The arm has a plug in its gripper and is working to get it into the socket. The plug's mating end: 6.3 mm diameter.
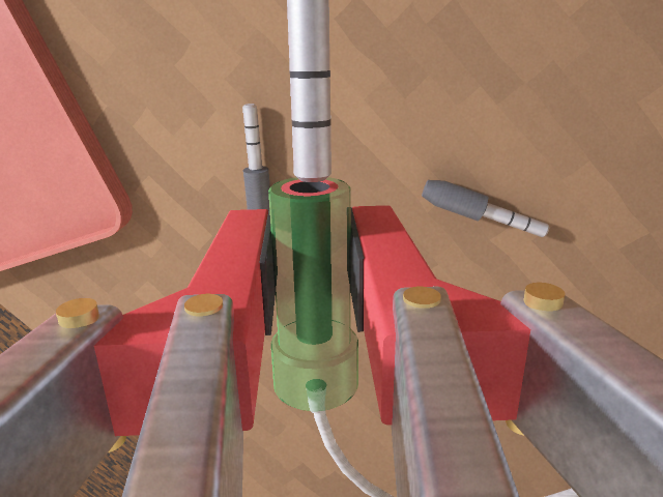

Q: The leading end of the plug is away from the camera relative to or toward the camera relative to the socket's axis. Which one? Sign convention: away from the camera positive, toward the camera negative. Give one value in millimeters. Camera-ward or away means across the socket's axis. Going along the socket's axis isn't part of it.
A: -1.2
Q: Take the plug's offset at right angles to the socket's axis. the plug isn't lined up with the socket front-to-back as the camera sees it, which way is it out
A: forward, toward the camera
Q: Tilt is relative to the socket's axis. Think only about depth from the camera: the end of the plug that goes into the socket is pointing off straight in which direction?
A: Toward the camera
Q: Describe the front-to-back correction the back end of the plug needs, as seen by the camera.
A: Leaning toward the camera
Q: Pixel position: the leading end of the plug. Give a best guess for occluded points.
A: (312, 179)
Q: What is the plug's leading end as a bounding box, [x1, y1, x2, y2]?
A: [299, 176, 325, 182]
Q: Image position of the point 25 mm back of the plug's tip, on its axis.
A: (308, 18)
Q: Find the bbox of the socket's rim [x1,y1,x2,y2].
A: [289, 181, 329, 193]
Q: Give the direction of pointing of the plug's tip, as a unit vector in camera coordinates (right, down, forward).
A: [0.02, 0.93, 0.36]
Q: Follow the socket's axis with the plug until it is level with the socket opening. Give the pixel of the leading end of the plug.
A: (313, 189)
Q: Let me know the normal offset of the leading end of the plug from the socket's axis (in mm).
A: 1.4 mm
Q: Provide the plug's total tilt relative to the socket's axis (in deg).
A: 3°
